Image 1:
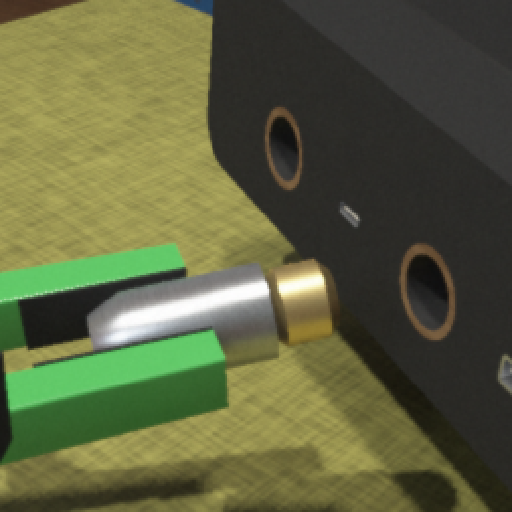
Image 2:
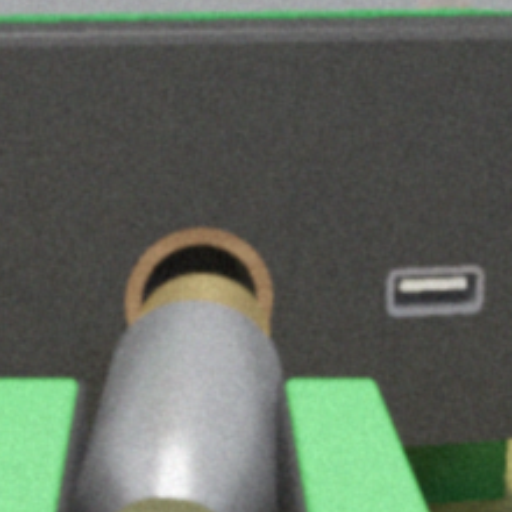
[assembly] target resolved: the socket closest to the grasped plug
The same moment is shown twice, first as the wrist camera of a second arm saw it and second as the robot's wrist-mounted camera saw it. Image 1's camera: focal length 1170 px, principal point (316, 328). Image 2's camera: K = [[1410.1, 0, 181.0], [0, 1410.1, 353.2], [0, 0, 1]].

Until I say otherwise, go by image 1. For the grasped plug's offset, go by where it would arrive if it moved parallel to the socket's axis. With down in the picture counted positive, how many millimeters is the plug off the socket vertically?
-3 mm

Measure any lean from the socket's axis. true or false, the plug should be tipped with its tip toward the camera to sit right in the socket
false

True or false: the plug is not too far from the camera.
False

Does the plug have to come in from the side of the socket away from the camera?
Yes

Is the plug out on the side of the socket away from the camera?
Yes
